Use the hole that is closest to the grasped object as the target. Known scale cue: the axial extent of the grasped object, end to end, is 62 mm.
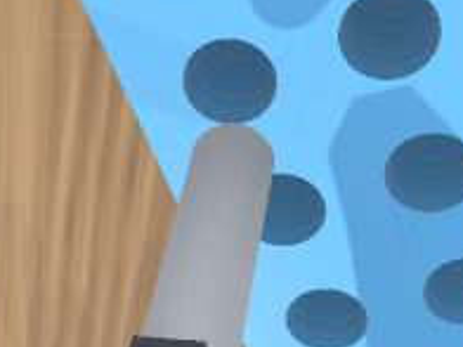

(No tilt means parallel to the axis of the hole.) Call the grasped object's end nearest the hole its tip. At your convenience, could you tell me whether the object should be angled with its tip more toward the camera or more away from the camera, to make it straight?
Away

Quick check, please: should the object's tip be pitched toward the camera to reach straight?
No

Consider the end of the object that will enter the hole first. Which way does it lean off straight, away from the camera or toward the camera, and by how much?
Toward the camera, 2°

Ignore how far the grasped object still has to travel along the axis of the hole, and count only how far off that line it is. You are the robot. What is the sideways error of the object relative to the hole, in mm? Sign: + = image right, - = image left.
+2.7 mm

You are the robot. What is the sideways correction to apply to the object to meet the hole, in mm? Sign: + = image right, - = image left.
-2.7 mm

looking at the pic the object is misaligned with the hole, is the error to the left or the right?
to the right

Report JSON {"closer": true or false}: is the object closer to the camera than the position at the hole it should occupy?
{"closer": false}

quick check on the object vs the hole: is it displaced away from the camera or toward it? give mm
away from the camera, 3.3 mm
